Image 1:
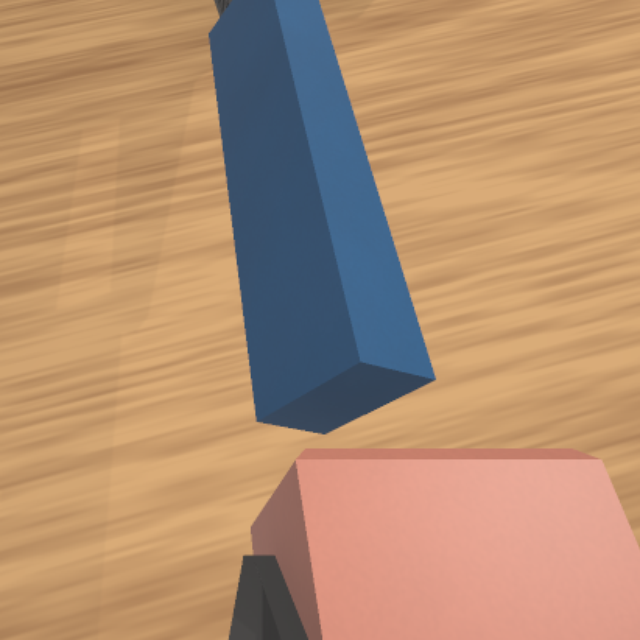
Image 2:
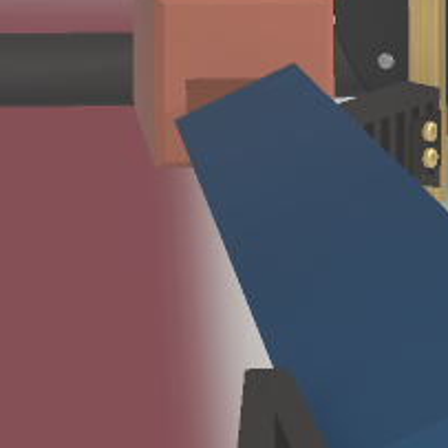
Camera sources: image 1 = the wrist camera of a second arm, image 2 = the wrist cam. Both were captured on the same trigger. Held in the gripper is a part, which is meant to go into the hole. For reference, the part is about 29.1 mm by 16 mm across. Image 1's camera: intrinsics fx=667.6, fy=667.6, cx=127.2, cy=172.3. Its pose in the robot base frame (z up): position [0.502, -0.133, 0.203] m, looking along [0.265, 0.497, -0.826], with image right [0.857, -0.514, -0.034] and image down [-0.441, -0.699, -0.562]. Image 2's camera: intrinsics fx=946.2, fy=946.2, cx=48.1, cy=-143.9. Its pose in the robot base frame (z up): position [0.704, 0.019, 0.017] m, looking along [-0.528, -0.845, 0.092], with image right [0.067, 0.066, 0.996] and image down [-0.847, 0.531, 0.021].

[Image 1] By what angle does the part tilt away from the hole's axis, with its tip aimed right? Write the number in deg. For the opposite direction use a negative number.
0
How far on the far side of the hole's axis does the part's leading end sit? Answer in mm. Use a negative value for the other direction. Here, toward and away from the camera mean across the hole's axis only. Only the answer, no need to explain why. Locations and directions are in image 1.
3.4
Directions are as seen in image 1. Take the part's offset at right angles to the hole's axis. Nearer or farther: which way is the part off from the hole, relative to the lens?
Farther
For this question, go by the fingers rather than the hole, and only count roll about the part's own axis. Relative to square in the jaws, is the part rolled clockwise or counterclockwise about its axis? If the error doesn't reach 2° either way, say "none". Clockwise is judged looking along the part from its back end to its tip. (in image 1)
counterclockwise
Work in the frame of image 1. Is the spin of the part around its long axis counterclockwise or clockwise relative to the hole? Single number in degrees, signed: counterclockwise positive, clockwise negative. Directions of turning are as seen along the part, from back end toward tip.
26
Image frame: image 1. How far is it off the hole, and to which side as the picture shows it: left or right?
0.8 mm to the right
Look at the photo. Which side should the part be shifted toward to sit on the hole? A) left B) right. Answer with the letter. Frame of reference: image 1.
A
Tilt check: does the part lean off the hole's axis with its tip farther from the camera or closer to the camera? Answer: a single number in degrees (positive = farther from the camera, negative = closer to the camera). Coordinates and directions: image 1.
-1
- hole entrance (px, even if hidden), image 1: (351,483)
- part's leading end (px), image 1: (340,402)
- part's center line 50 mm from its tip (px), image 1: (295,183)
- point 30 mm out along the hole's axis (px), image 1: (318,313)
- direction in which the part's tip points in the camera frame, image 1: [0.00, 0.76, -0.65]
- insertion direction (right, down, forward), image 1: [0.00, 0.78, -0.63]
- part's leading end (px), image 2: (249,123)
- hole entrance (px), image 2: (248,112)
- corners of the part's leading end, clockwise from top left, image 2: (174,120), (293,62), (325,127), (206,185)
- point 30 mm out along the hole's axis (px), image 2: (281,155)
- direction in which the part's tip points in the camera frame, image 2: [0.01, -0.02, 1.00]
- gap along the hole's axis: 14.2 mm
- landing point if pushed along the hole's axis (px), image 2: (236,105)
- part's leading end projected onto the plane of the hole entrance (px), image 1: (358,488)
